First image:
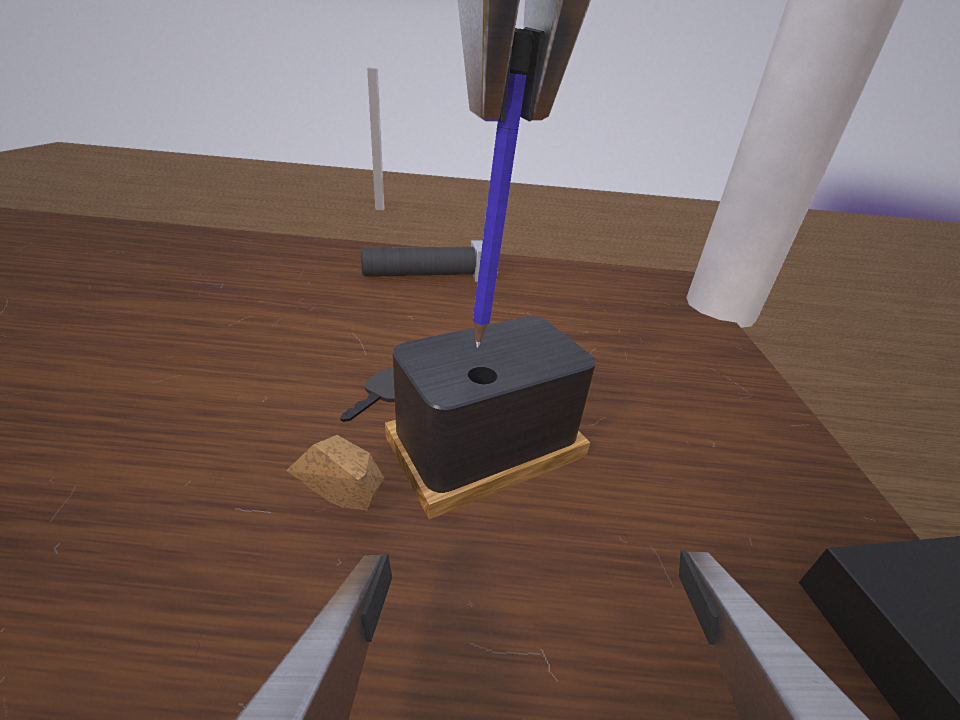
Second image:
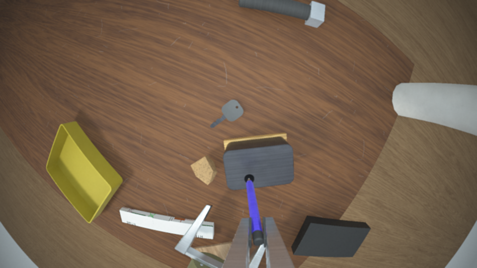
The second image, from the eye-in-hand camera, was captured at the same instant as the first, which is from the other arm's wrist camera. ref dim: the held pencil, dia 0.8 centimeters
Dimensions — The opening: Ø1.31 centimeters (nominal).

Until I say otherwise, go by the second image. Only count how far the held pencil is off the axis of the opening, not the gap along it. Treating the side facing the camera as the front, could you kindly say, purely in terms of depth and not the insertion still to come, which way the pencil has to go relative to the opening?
Toward the back
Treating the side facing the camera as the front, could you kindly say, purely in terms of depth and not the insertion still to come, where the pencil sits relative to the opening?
In front of it
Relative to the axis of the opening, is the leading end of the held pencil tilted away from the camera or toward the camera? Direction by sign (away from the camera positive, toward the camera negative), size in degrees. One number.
-1
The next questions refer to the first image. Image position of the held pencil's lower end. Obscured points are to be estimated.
(477, 347)
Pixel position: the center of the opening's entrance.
(482, 375)
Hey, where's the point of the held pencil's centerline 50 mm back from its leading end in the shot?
(493, 233)
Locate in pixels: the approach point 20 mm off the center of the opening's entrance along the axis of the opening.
(486, 336)
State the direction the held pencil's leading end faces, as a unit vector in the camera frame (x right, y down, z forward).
[-0.12, 0.83, 0.55]
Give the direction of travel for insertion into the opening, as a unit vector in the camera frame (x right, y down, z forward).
[-0.07, 0.83, 0.55]
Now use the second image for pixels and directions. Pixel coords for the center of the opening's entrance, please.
(249, 178)
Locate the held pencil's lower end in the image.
(248, 178)
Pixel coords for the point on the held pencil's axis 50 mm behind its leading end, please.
(252, 199)
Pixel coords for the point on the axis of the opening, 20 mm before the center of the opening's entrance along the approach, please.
(249, 185)
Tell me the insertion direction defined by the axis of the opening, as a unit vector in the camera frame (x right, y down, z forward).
[0.04, -0.21, 0.98]
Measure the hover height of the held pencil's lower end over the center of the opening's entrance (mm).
12 mm
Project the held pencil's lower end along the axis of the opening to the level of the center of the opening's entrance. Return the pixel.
(248, 174)
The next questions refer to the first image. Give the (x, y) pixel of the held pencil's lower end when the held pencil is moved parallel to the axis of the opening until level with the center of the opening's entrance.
(475, 368)
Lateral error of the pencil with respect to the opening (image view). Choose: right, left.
Left
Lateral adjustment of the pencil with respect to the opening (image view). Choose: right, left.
Right
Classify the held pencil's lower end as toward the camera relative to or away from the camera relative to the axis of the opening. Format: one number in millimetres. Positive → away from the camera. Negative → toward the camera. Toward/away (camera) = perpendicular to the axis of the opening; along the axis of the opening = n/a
+4
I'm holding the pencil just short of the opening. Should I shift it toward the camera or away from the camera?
I should shift it toward the camera.
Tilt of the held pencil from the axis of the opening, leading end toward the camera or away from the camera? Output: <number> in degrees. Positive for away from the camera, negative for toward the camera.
0
